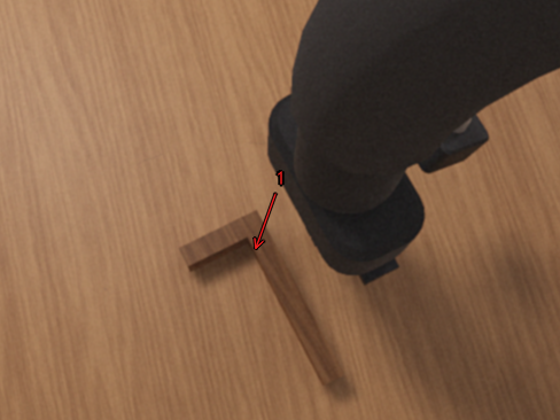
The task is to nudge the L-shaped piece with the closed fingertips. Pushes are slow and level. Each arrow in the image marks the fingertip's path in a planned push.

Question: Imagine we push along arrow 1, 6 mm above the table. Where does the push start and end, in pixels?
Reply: From (275, 193) to (255, 248)

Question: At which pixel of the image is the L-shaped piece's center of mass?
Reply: (269, 283)

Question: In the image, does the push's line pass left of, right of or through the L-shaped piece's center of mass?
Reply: Left of it

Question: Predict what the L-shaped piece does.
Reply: It slides, and turns counterclockwise by about 15° (seen from above).
